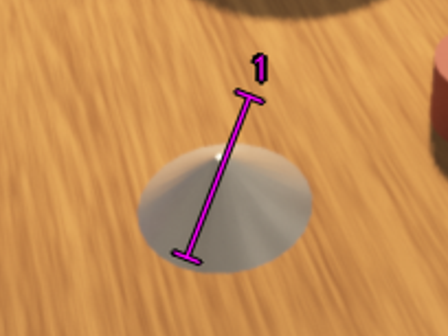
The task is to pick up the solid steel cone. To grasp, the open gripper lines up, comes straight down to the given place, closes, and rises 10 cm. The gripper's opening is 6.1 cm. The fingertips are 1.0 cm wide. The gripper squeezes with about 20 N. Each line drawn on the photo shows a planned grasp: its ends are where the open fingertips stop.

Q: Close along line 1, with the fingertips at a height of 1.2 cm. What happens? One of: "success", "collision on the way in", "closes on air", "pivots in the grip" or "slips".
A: slips
